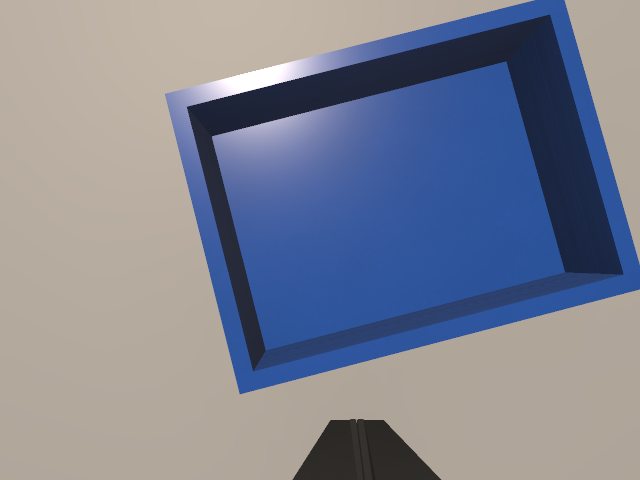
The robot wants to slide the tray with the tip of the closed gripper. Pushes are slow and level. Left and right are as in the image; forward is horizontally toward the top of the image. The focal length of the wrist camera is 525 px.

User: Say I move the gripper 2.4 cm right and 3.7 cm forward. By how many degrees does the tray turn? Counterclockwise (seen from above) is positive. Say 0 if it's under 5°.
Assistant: 12
